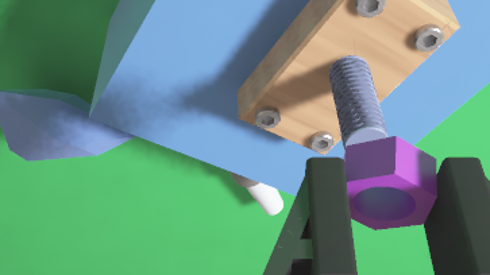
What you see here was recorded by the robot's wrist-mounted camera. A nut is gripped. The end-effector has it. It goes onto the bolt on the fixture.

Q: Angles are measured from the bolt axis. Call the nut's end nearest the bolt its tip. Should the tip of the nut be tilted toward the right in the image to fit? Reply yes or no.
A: no
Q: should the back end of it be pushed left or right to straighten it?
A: right
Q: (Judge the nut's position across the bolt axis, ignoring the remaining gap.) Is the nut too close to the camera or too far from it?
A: Too close
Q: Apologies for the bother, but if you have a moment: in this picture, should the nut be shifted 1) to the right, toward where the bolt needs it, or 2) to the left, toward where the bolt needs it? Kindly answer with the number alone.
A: 2
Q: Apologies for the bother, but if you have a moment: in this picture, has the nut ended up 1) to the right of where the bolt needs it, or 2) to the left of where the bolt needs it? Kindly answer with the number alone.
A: 1
